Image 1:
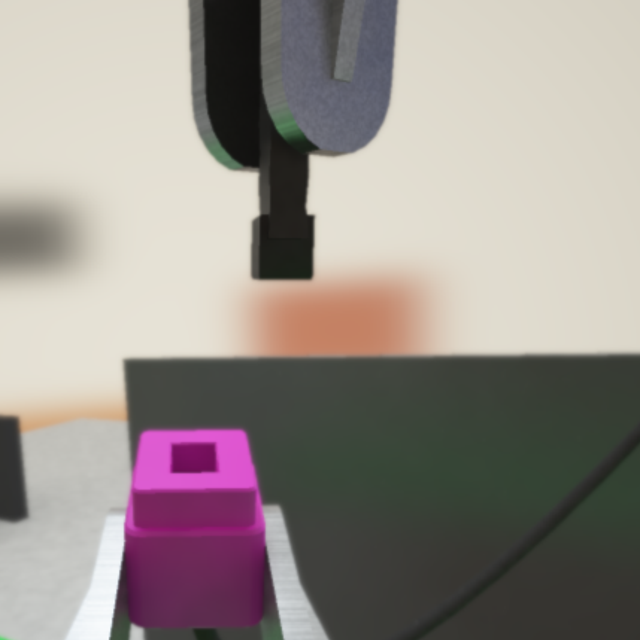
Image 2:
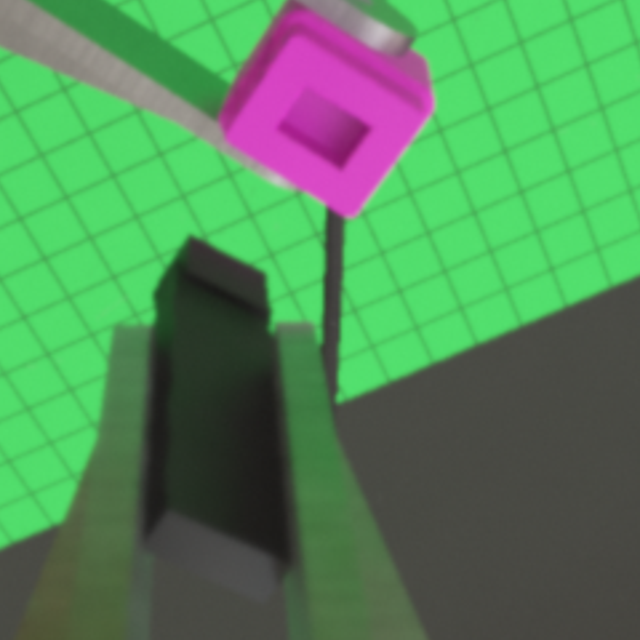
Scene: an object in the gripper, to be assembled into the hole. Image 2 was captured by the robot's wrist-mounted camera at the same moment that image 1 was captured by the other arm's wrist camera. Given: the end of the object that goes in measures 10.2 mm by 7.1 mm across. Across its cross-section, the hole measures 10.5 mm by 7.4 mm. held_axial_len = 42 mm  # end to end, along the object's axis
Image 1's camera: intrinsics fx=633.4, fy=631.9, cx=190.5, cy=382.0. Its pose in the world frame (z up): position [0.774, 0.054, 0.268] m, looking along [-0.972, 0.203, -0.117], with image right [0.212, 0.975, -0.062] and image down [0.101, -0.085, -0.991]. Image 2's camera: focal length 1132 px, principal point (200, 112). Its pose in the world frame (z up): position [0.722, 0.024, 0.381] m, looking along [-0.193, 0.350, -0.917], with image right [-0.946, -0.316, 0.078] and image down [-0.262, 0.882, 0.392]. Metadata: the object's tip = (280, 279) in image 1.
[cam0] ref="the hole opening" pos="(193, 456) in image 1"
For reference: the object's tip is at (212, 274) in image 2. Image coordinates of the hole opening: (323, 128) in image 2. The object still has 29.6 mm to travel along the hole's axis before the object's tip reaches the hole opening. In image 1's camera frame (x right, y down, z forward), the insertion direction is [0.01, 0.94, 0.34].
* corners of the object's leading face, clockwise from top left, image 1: (252, 279), (298, 279), (311, 280), (259, 280)
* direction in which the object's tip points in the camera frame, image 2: [0.00, -0.41, 0.91]
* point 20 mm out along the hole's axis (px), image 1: (191, 337)
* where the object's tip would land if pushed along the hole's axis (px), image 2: (240, 176)
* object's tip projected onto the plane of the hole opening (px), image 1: (273, 471)
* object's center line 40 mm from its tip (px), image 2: (216, 540)
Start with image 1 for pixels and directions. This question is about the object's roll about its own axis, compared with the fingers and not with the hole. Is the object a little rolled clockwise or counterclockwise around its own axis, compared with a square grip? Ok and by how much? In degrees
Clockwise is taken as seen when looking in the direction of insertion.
clockwise, 31°
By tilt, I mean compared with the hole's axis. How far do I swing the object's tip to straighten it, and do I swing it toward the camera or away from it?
10°, away from the camera
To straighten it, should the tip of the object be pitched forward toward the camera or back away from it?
The tip should be pitched back away from the camera.
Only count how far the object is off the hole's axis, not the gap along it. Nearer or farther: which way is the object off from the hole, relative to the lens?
Nearer
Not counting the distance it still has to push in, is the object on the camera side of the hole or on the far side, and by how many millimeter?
On the camera side, 4.7 mm.
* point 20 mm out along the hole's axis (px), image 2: (316, 185)
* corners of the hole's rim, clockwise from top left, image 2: (305, 86), (371, 127), (340, 170), (275, 129)
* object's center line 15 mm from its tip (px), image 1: (282, 165)
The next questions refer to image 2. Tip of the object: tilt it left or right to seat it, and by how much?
Right by 9°
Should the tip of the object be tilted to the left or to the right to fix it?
The tip should be tilted to the right.
